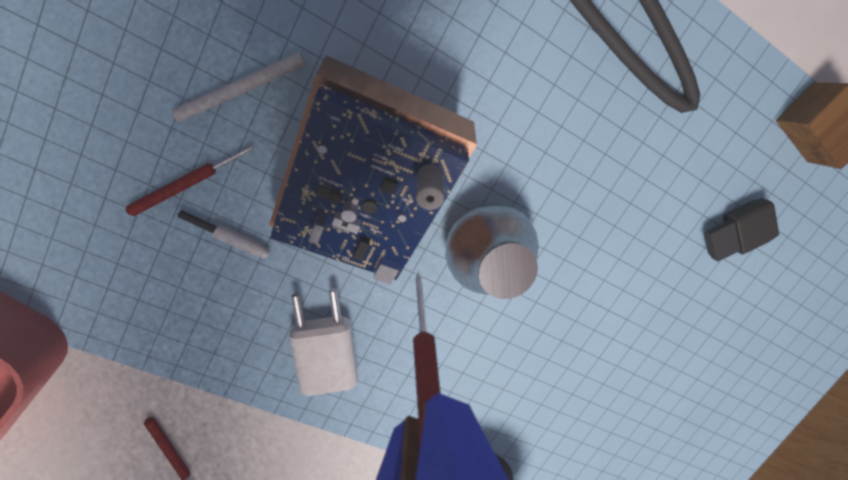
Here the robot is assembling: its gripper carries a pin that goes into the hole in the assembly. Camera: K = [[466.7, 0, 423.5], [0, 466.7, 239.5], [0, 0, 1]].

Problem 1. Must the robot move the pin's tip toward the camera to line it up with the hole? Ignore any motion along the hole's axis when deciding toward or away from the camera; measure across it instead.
No
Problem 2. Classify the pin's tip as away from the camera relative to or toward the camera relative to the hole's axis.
Toward
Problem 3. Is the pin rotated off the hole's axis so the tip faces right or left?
Left
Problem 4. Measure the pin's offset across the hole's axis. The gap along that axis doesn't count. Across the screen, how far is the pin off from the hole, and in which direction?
3.1 mm to the left
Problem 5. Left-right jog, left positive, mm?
-3.1 mm
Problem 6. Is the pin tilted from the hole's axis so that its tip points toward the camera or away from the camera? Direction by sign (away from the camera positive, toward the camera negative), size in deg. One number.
-6
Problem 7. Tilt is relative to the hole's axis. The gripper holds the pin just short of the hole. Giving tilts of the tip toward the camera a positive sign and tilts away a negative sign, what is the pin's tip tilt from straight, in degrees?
+6°
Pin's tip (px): (417, 271)
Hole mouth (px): (430, 199)
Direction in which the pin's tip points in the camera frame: [-0.08, -0.73, 0.68]
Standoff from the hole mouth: 38.6 mm
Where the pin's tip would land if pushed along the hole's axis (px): (421, 194)
